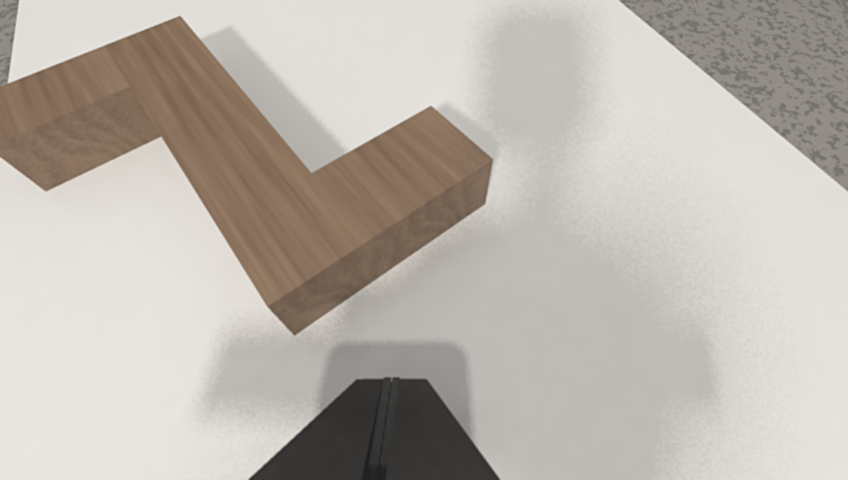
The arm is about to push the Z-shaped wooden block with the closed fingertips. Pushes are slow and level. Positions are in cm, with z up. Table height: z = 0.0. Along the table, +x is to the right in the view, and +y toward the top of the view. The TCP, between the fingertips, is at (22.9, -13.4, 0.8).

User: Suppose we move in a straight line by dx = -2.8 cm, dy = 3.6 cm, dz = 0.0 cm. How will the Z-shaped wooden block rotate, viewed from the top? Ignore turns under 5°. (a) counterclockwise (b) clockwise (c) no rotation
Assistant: c

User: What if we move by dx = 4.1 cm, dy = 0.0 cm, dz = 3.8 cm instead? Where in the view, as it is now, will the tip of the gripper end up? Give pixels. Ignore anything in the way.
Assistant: (632, 336)

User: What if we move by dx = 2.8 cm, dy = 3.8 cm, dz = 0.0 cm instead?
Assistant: (494, 246)
